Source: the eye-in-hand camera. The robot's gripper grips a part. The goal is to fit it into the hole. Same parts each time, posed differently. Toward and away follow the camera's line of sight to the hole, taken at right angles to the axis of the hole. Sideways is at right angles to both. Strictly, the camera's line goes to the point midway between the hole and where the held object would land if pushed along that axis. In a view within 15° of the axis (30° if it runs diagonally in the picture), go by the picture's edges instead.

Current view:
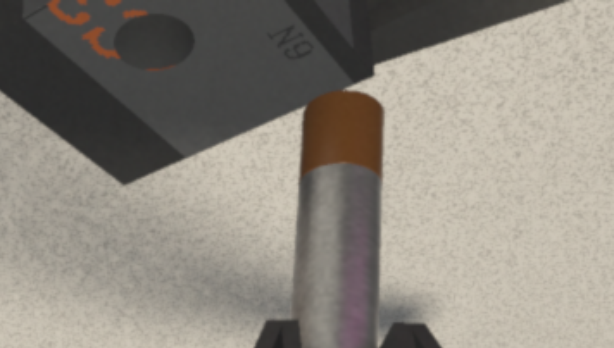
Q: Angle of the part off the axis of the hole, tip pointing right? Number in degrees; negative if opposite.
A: 6
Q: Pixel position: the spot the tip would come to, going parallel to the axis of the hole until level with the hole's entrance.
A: (336, 43)

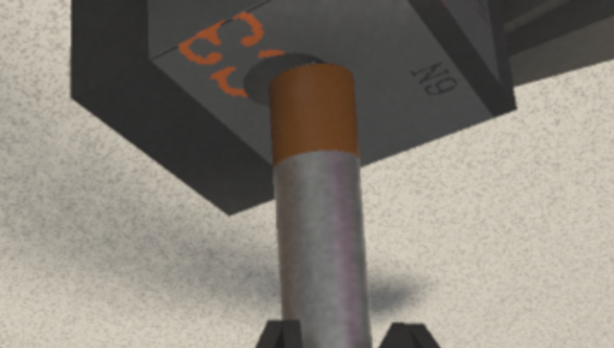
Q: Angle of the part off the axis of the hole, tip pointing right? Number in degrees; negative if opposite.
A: 1
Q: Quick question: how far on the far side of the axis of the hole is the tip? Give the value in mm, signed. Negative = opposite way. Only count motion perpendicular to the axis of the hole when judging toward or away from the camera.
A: -0.9
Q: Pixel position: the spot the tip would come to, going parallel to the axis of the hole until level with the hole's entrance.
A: (309, 73)

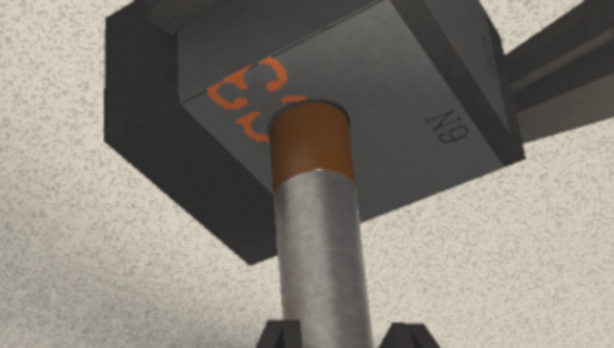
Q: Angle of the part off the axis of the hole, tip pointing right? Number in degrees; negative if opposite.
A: 0
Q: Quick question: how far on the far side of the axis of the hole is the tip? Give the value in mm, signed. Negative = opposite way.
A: 0.0
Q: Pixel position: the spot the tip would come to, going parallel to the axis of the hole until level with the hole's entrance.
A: (308, 127)

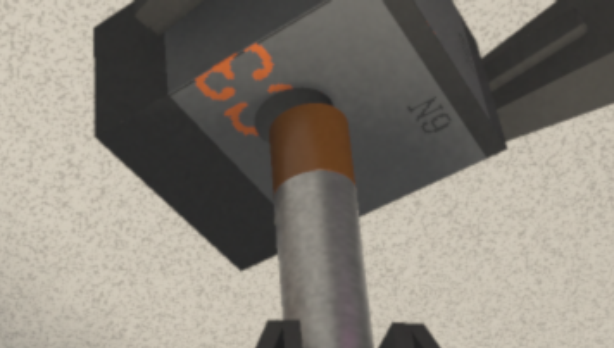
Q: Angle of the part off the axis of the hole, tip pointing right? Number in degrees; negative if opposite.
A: 3
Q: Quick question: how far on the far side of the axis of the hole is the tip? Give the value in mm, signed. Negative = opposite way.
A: -1.4
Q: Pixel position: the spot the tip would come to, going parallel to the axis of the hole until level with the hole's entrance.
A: (305, 108)

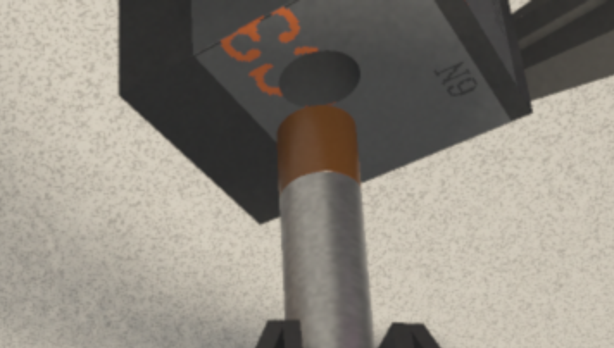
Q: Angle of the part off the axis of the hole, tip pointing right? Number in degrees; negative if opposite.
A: 1
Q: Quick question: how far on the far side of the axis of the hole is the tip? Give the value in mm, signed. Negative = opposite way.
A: 1.0
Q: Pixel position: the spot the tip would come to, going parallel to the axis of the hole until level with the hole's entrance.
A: (311, 86)

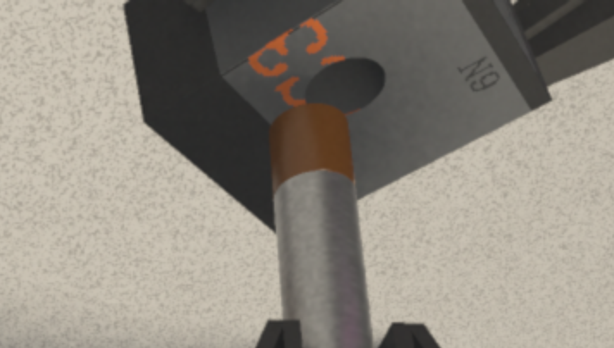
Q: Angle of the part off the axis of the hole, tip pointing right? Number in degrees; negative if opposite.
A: 7
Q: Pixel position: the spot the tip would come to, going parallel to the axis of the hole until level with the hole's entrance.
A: (299, 97)

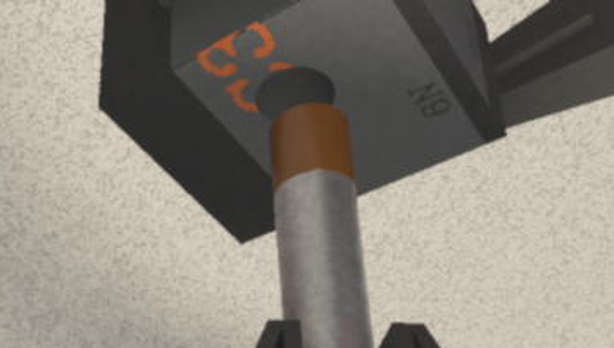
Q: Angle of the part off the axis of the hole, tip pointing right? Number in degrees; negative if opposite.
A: -1
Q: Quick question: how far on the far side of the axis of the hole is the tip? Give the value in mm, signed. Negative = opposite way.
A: -1.7
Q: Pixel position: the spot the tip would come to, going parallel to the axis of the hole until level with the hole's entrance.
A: (305, 86)

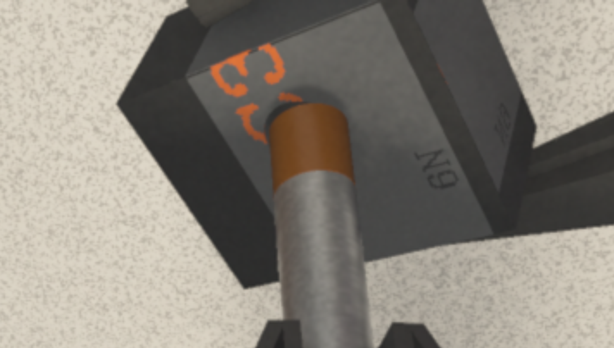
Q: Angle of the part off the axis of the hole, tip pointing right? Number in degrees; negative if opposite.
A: -21
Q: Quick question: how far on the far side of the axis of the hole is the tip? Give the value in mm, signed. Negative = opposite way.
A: -3.5
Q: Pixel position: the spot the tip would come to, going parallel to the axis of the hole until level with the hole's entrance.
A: (312, 116)
